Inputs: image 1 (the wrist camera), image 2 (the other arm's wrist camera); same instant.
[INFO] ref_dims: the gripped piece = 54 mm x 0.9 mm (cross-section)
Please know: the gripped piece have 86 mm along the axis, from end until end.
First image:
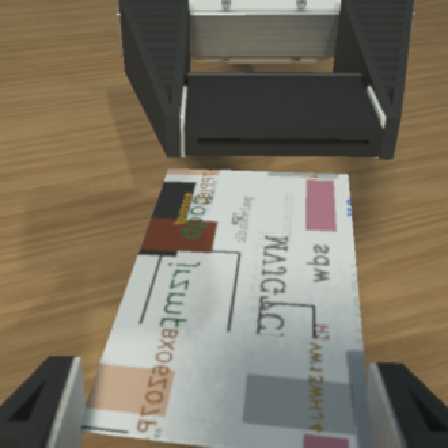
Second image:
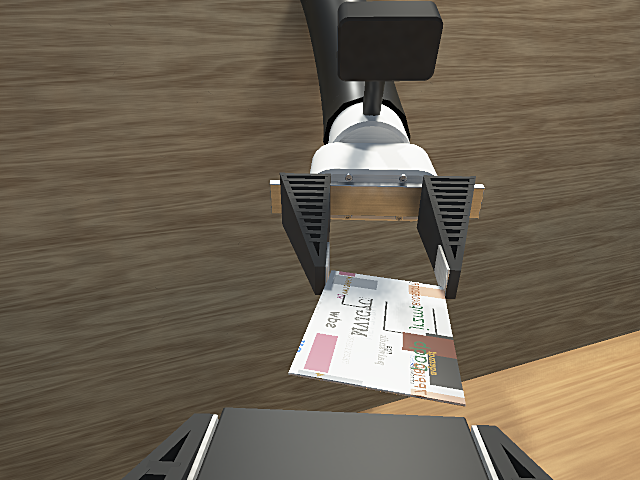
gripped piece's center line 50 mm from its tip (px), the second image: [382, 313]

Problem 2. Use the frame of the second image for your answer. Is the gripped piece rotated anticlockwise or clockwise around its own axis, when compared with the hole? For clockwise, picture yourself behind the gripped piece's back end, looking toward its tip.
anticlockwise
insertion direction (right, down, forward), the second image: [-0.05, 0.31, -0.95]
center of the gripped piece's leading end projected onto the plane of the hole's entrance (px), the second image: [378, 430]
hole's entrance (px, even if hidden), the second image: [342, 429]
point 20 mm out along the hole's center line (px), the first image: [288, 179]

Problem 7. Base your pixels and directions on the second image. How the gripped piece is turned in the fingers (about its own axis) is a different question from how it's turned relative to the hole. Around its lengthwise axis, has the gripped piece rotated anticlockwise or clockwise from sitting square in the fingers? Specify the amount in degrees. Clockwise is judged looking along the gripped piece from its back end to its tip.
anticlockwise, 4°
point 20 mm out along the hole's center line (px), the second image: [342, 383]
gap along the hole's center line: 17.2 mm
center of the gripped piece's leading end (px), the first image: [255, 172]
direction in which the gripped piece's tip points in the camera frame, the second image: [-0.18, 0.31, -0.93]
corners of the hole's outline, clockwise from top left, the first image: [197, 138], [368, 139], [367, 146], [197, 145]
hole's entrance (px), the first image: [282, 142]
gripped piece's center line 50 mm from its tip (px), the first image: [238, 297]
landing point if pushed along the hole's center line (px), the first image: [252, 141]
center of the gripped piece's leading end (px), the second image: [374, 389]

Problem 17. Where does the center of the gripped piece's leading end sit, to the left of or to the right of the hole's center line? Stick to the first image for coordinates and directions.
left

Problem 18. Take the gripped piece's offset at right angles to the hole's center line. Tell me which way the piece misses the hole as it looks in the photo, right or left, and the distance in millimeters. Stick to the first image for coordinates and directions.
Left, 9.5 millimeters
